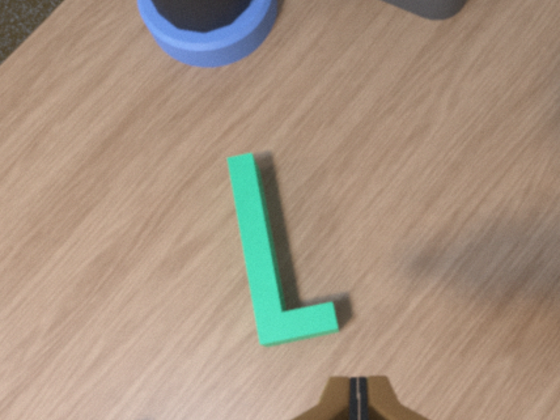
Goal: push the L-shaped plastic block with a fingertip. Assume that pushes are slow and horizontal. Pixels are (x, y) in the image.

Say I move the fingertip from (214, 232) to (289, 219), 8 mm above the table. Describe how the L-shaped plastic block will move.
It slides, and turns clockwise by about 40° (seen from above).
